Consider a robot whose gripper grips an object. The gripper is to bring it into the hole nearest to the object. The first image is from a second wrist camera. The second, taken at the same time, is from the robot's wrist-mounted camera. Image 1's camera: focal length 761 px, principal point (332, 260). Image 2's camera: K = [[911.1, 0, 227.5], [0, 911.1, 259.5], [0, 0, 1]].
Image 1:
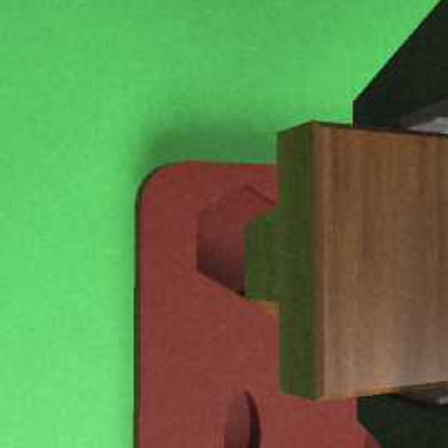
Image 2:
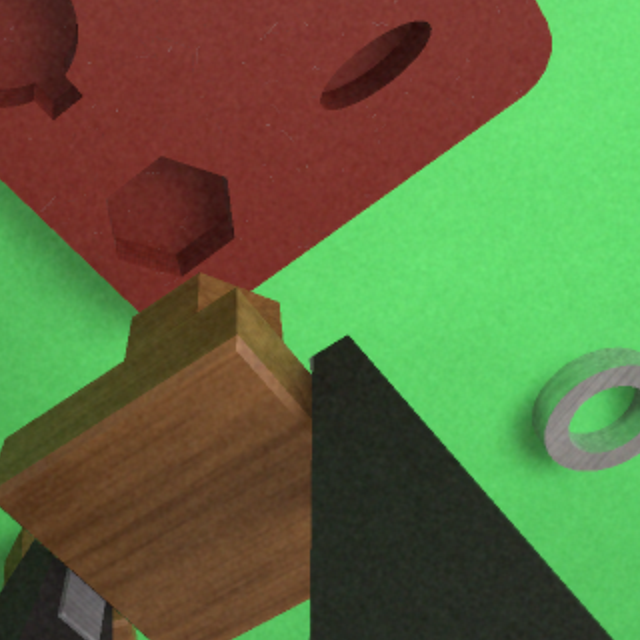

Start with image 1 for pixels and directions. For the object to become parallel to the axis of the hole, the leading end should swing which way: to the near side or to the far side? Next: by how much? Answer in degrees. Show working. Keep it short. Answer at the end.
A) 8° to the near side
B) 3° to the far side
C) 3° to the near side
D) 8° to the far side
If it were straight, the object would be seen about 20° from end-on
It's seen about 28° from end-on
Its back end leans 28 - 20 = 8° to the far side, so its leading end points to the near side
Answer: D

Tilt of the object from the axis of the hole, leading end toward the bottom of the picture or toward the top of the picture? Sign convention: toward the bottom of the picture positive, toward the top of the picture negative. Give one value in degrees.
7

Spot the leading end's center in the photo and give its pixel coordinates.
(300, 261)

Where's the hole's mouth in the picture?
(246, 241)

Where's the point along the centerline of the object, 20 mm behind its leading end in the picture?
(354, 260)

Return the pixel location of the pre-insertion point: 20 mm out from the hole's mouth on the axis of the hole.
(269, 247)

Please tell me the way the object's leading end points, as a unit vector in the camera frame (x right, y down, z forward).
[-0.51, 0.01, 0.86]

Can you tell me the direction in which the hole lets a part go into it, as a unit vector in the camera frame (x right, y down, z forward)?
[-0.37, -0.09, 0.92]

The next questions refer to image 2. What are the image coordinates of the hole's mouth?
(171, 219)

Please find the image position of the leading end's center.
(210, 346)

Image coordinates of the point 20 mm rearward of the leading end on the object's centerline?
(208, 419)

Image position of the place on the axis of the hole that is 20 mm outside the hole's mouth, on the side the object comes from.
(183, 269)

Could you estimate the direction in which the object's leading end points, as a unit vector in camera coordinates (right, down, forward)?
[0.00, -0.46, 0.89]

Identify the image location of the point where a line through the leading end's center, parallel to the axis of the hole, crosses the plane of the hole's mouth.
(179, 219)

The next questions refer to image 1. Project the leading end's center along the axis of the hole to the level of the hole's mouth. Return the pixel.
(241, 245)
